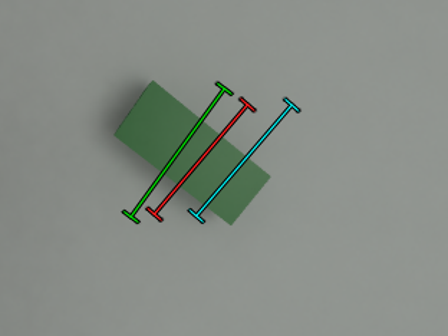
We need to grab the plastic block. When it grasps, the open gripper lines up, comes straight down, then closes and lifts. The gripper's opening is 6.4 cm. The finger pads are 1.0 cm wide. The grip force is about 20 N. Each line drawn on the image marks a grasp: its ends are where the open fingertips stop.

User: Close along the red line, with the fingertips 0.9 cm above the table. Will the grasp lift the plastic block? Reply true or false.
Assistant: true
